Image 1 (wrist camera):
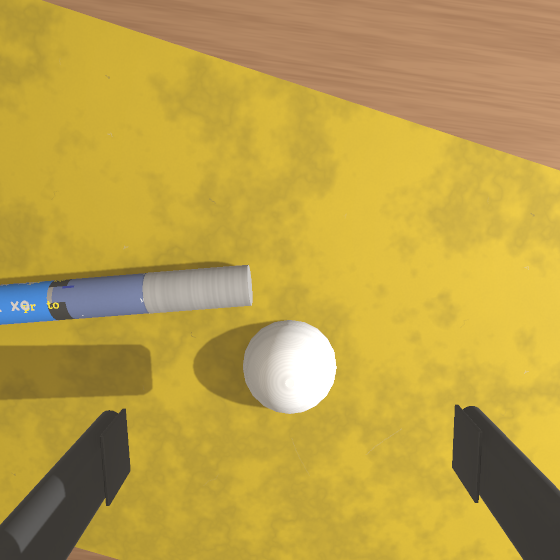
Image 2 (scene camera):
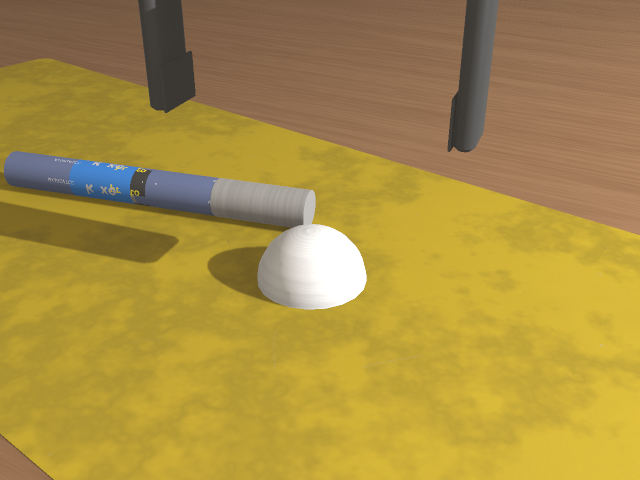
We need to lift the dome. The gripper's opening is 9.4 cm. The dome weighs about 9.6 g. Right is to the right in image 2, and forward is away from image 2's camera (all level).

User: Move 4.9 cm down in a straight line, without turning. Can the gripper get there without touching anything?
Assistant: Yes
